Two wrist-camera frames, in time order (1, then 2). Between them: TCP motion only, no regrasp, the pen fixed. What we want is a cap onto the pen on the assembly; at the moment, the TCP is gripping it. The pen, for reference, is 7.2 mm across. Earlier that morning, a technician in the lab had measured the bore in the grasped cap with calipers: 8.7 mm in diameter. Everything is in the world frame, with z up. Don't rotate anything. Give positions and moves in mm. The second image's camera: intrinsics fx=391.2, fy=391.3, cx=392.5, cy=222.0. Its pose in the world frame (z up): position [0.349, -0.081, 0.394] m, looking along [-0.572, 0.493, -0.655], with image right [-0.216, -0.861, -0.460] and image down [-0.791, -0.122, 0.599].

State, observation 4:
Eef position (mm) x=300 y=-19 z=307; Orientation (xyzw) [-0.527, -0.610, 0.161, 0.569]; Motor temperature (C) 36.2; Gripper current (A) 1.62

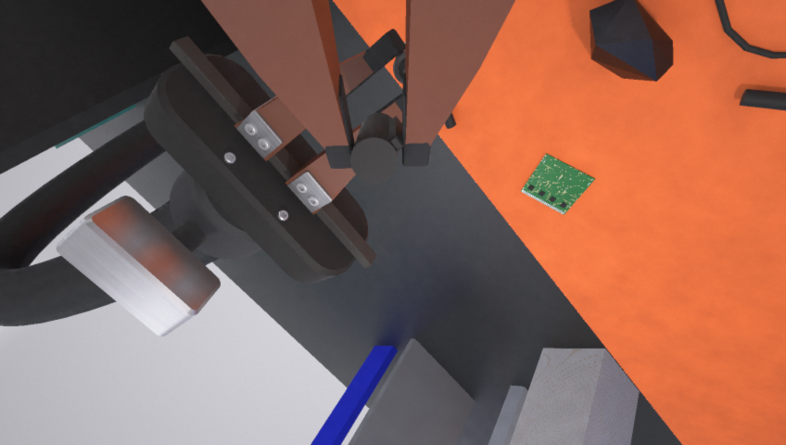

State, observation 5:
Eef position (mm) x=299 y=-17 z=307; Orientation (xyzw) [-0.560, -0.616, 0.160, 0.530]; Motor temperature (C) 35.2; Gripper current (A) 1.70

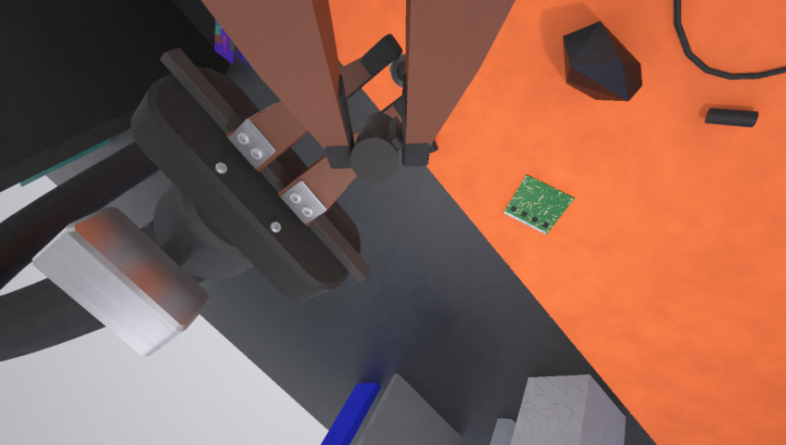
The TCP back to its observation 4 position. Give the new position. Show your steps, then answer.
Now at x=299 y=-17 z=307
Move by x=1 y=-2 z=0
x: 299 + 1 = 300
y: -17 - 2 = -19
z: 307 + 0 = 307
Final answer: x=300 y=-19 z=307
